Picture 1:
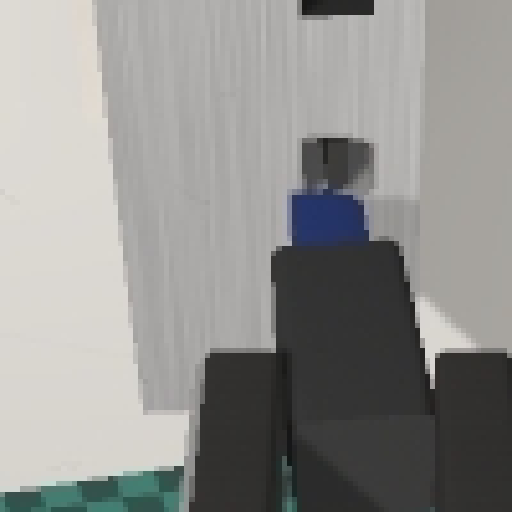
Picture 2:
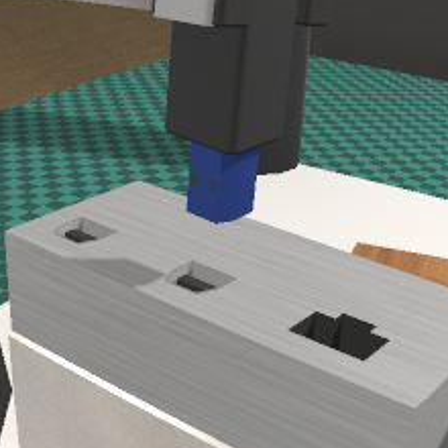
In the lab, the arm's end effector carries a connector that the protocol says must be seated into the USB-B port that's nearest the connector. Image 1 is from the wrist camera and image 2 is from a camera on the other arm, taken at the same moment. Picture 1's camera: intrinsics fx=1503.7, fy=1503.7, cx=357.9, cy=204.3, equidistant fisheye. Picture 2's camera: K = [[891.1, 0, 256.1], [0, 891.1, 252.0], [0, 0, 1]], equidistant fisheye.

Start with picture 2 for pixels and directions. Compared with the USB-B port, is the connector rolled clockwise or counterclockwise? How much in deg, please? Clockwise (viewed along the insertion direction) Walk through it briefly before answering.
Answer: Across its tip, its midline runs from (195, 203) to (237, 220)
Matched to the USB-B port, that would run from (195, 203) to (237, 220)
So it's rolled about 0°
Answer: 0°
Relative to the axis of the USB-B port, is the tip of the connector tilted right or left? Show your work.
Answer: Tip at (216, 211)
20 mm back along its center line: (228, 81)
If it were straight, that would be at (222, 80)
The difference has a component of 5.5 px right
At about 7.15 px/mm, that's 5.5 / 7.15 = 0.8 mm
Its back end leans asin(0.8 / 20) = 2° that way, so its tip points left
Answer: Left
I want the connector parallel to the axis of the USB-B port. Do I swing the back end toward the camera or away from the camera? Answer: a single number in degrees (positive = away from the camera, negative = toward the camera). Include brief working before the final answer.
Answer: If it were straight, the connector would be seen about 67° from end-on
It's seen about 66° from end-on
Its back end leans 67 - 66 = 1° toward the camera, so its tip points away from the camera
Answer: 1
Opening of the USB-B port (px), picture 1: (338, 169)
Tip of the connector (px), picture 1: (325, 221)
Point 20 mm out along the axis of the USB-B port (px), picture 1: (357, 289)
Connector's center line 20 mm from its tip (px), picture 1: (345, 347)
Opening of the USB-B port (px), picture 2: (197, 278)
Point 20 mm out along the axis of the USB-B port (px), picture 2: (202, 153)
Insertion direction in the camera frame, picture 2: [-0.06, 0.90, 0.42]
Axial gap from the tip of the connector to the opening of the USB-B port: 10.7 mm
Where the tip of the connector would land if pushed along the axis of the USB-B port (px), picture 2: (213, 276)
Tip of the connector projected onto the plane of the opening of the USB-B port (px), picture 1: (316, 160)
